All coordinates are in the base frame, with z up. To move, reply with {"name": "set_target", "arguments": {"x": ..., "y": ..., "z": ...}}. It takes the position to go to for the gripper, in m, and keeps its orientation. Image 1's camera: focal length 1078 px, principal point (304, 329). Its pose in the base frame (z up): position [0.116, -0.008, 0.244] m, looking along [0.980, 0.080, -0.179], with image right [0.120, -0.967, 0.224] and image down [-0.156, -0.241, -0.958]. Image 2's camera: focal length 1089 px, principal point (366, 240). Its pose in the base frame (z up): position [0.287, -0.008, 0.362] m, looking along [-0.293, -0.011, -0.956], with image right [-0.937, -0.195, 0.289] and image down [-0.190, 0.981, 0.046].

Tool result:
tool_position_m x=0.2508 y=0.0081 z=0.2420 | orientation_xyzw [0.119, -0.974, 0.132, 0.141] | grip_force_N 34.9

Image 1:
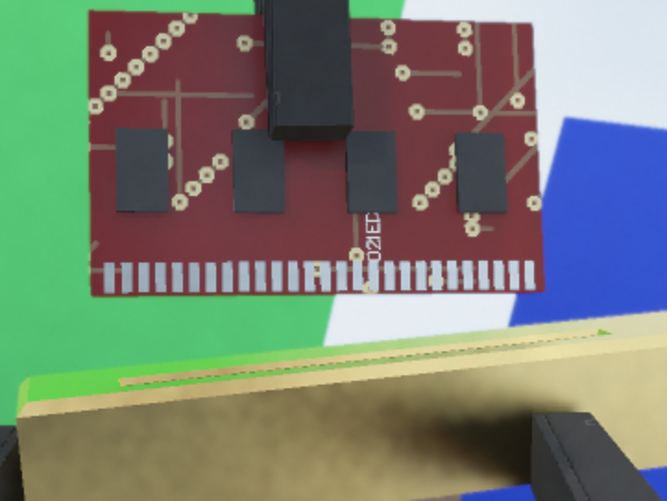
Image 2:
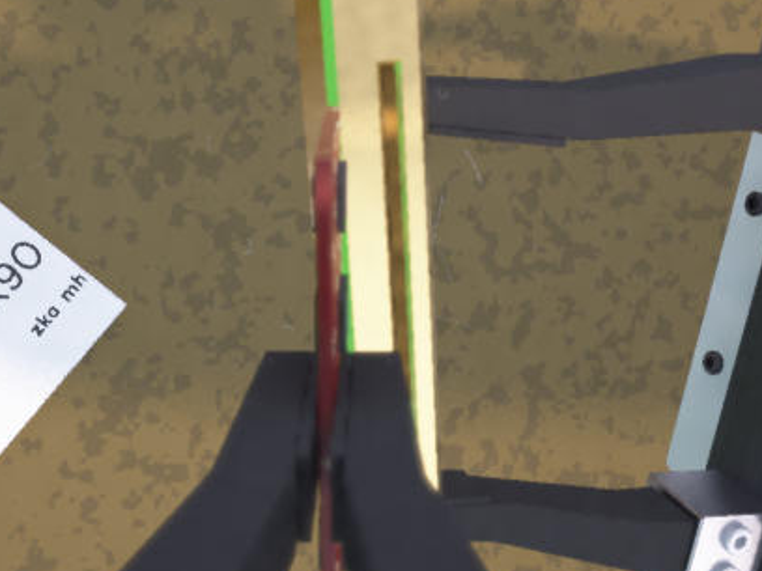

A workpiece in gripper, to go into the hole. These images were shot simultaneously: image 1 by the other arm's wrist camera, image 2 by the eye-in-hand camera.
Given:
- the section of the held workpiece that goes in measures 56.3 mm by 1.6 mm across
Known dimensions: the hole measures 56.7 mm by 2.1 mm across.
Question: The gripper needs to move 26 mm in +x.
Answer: {"name": "set_target", "arguments": {"x": 0.2768, "y": 0.0081, "z": 0.2420}}
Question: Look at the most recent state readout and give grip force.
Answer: 34.9 N
